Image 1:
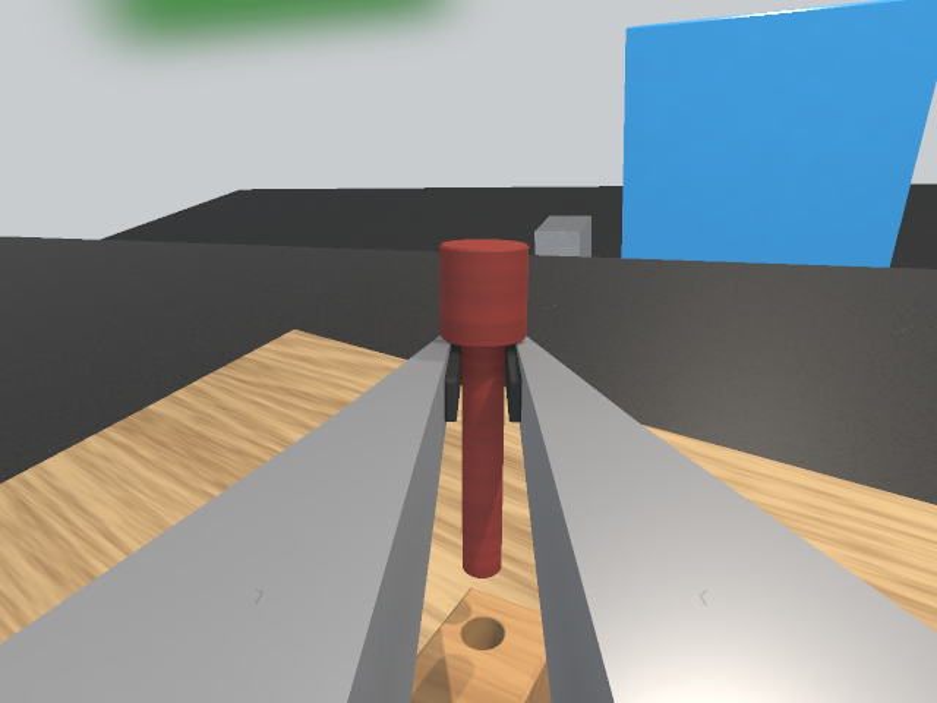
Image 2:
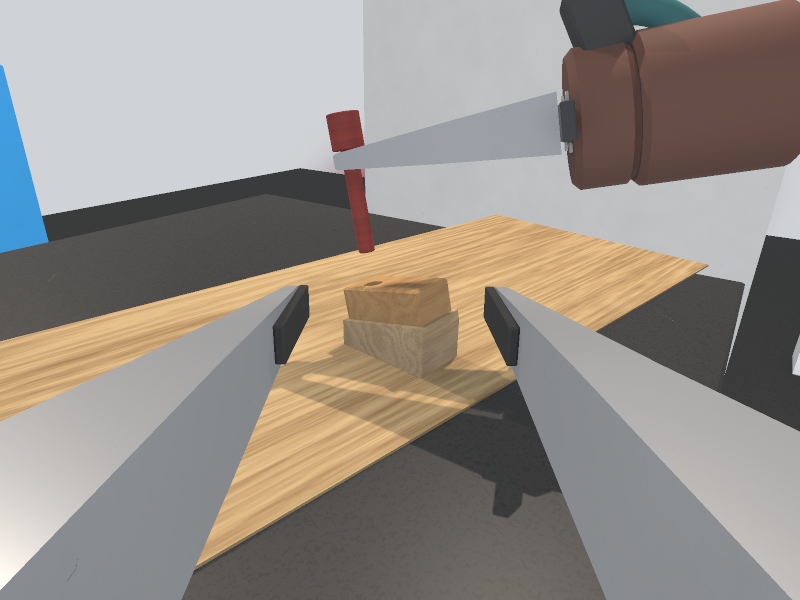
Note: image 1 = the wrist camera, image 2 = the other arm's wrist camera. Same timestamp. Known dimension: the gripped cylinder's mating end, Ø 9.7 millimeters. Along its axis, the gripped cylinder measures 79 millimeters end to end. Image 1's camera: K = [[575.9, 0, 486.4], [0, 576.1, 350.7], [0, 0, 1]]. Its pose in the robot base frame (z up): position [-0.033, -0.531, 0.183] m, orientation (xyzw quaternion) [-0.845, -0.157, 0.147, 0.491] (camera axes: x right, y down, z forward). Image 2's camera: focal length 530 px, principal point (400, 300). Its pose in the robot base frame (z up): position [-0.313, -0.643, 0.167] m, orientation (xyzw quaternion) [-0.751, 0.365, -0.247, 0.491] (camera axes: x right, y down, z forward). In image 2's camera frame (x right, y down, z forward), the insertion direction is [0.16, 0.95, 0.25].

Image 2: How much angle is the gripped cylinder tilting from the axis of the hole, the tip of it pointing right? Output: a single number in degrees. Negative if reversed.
0
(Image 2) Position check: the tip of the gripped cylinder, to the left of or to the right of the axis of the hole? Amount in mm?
Left, 0.3 mm
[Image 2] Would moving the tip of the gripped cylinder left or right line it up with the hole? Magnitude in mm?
Right, 0.3 mm
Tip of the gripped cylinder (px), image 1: (481, 567)
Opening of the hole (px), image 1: (482, 632)
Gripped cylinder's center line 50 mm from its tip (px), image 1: (483, 376)
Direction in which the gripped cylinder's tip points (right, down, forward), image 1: [-0.01, 0.96, 0.29]
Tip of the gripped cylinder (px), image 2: (367, 251)
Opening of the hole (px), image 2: (373, 283)
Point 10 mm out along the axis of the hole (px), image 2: (370, 267)
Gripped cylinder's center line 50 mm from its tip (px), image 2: (351, 166)
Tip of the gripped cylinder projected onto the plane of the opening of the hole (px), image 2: (372, 283)
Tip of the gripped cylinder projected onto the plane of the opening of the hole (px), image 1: (481, 631)
